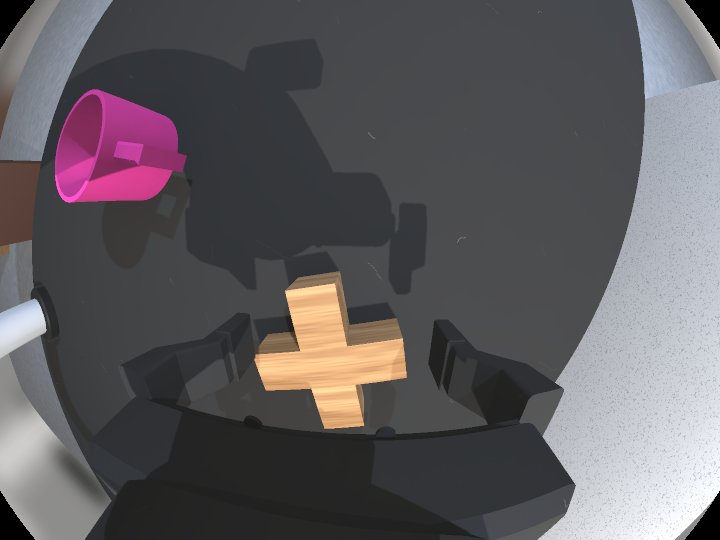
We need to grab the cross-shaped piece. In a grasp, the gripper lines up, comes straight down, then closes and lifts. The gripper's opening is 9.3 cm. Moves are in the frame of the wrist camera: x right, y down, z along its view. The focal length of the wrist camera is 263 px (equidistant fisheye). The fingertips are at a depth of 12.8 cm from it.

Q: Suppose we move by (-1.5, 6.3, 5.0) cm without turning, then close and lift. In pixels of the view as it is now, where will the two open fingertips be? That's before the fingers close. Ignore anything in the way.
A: (266, 396) and (388, 404)

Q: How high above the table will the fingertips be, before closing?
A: 2.1 cm

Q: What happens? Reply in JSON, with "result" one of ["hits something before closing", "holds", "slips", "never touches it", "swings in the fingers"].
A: {"result": "holds"}

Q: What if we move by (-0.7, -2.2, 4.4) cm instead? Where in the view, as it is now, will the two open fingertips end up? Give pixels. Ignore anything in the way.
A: (267, 289) and (404, 293)
